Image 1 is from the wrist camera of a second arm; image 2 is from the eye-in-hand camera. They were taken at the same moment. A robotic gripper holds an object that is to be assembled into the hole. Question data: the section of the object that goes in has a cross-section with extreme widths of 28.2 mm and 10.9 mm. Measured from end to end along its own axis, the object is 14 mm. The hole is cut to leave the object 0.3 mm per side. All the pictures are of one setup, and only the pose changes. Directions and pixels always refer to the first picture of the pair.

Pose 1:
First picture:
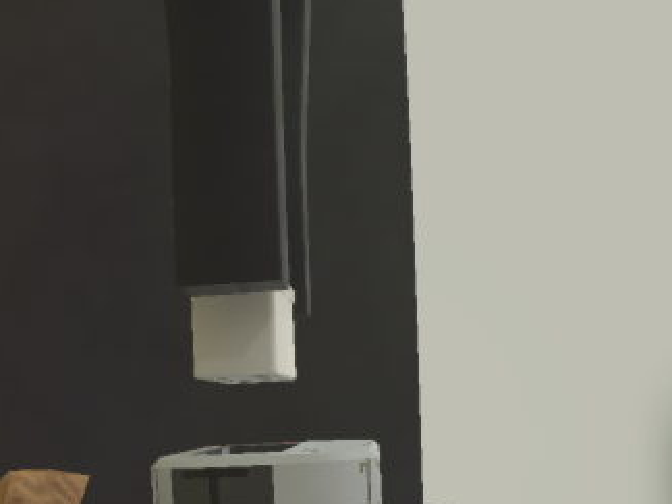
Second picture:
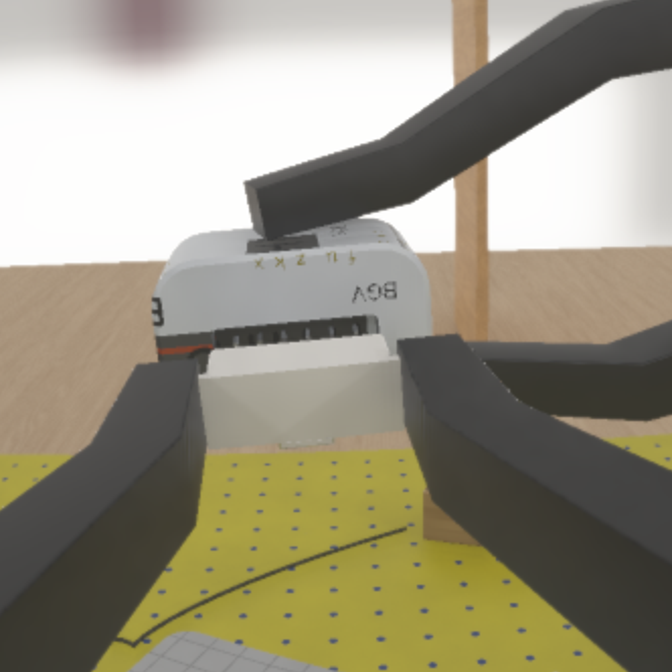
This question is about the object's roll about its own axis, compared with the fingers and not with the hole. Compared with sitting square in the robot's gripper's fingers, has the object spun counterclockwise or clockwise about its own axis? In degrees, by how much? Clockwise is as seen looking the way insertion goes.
0°

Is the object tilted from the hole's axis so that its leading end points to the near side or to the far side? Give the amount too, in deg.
0°

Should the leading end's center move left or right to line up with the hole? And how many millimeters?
0.0 mm

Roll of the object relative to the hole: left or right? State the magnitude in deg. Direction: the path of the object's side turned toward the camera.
0°
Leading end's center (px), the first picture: x=249, y=379

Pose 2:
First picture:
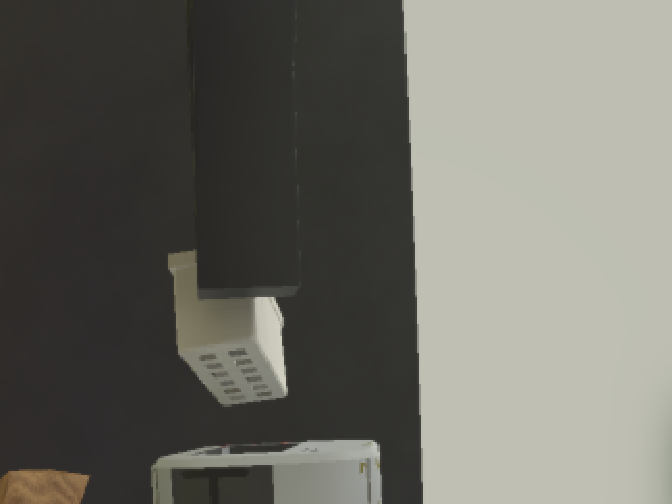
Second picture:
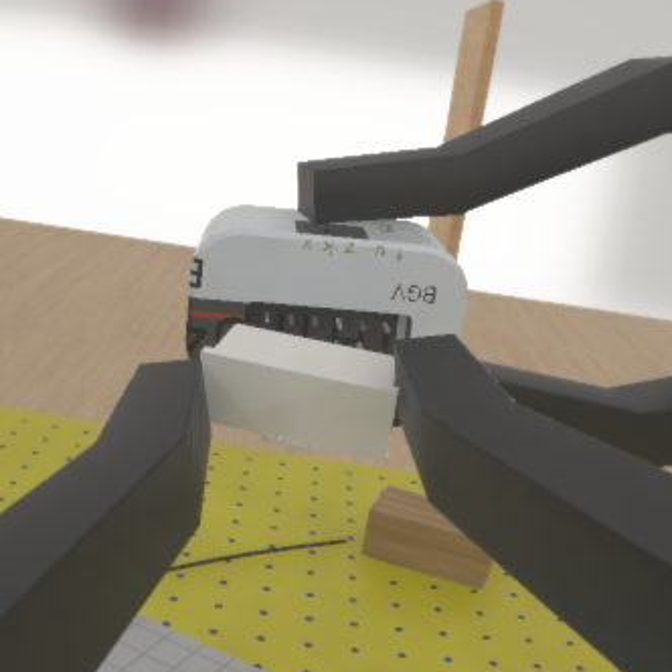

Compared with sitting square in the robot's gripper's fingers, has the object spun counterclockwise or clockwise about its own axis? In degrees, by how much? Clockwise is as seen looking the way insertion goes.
Clockwise, 13°

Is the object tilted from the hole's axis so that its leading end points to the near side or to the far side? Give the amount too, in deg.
Near side, 15°

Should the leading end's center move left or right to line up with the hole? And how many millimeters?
Right, 1.7 mm

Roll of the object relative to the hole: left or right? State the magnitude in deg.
Left, 2°
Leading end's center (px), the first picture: x=237, y=377
